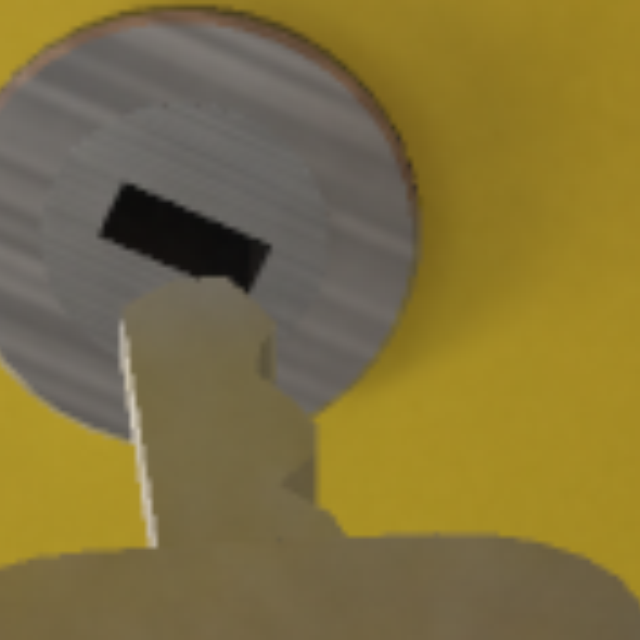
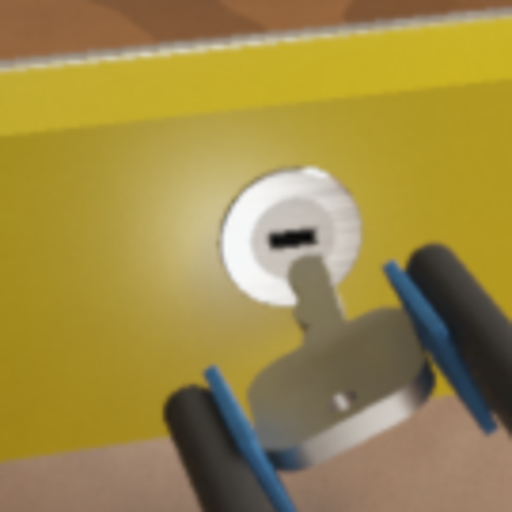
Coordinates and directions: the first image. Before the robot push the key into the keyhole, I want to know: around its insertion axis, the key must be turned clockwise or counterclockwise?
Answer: Clockwise
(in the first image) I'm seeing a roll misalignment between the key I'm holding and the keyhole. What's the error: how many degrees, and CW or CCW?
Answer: 25° CCW
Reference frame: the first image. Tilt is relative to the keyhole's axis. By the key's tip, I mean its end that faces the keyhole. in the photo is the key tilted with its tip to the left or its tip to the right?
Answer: left
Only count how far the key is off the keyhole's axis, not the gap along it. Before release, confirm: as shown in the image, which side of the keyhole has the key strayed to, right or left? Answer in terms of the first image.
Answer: Right
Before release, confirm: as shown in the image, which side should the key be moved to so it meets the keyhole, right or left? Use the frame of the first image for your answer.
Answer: Left
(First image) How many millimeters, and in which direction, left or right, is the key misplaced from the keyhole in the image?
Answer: 1 mm, right
